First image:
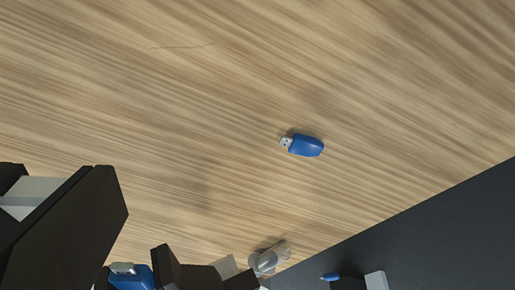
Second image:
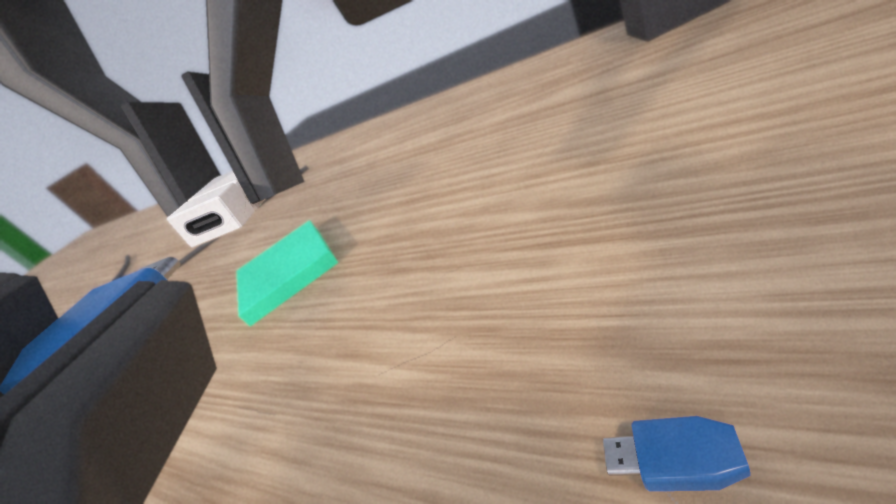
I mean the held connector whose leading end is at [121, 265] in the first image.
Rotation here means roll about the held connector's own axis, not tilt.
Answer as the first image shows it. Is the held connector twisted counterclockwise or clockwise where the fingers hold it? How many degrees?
Clockwise, 25 degrees
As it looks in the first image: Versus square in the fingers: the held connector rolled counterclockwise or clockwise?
Clockwise
